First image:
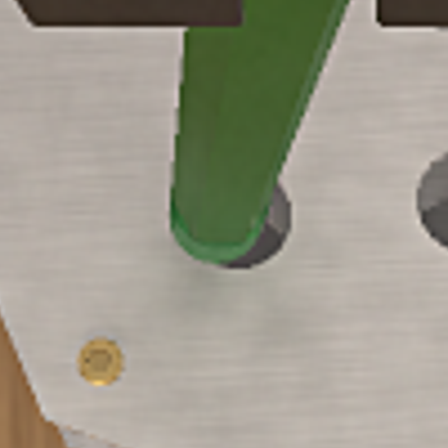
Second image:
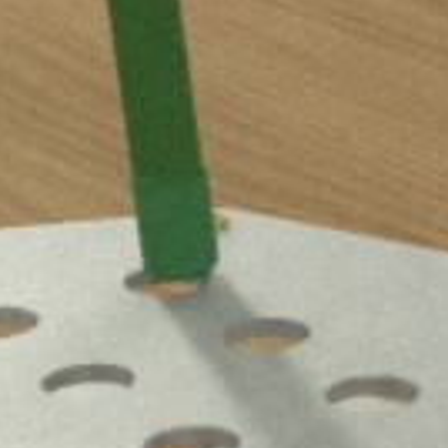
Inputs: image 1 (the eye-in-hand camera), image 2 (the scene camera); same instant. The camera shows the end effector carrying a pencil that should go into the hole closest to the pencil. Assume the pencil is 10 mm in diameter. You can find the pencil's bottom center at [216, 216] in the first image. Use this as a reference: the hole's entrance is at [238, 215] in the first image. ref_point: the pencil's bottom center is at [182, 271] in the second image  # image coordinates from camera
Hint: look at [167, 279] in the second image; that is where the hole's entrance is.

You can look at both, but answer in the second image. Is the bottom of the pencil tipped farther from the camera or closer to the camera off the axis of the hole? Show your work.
If it were straight, the pencil would be seen about 70° from end-on
It's seen about 72° from end-on
Its top leans 72 - 70 = 2° farther from the camera, so its bottom points closer to the camera
So: Closer
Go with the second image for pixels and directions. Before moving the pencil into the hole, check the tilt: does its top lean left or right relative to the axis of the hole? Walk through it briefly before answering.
Bottom at [182, 271]
30 mm back along its center line: [151, 53]
If it were straight, that would be at [172, 54]
The difference has a component of 21.6 px left
At about 7.91 px/mm, that's 21.6 / 7.91 = 2.7 mm
Its top leans asin(2.7 / 30) = 5° that way, so its bottom points right
So: Left
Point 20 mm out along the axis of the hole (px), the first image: [234, 170]
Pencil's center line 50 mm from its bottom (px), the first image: [236, 134]
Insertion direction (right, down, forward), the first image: [-0.01, 0.41, 0.91]
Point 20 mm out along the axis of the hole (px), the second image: [160, 135]
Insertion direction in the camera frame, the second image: [-0.02, 0.96, 0.29]
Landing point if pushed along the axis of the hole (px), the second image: [182, 275]
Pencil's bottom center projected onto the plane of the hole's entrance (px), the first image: [216, 217]
